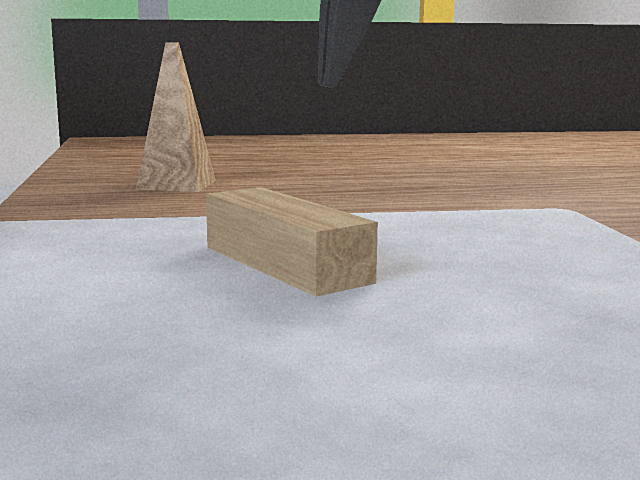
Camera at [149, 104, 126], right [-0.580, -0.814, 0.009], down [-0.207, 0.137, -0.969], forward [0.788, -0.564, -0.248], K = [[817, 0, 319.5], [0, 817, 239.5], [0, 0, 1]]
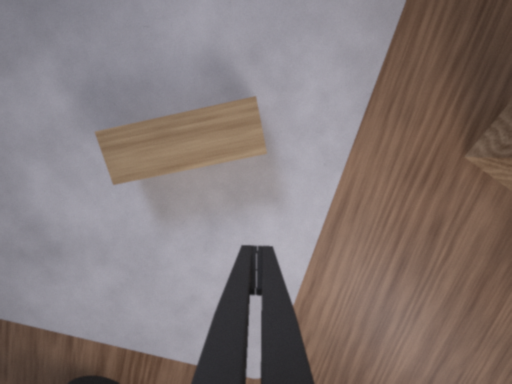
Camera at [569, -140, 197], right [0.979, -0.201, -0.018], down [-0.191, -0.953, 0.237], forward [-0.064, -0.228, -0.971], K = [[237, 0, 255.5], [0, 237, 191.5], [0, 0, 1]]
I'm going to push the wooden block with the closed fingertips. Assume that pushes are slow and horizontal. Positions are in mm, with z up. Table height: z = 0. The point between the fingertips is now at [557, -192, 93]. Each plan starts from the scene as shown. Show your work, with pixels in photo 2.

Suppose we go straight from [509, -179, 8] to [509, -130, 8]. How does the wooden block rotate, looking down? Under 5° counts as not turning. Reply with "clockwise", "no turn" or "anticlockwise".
Center of mass: [188, 142]
Path: [197, 196] to [181, 137]
Looking along the push, its line passes 6 mm left of the center of mass.
Pushing on the left turns it clockwise.
Answer: clockwise

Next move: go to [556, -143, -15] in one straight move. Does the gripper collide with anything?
Path of the gripper's tip: [257, 248] to [246, 141]
Height above the table: 93 mm to -15 mm
After 83 mm, a finger hits the wooden block at [238, 158].
Answer: Yes.

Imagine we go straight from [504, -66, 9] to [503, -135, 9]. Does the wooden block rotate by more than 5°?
Center of mass: [188, 142]
Path: [150, 48] to [176, 145]
Looking along the push, its line passes 12 mm right of the center of mass.
Pushing on the right turns it counterclockwise.
Answer: Yes.
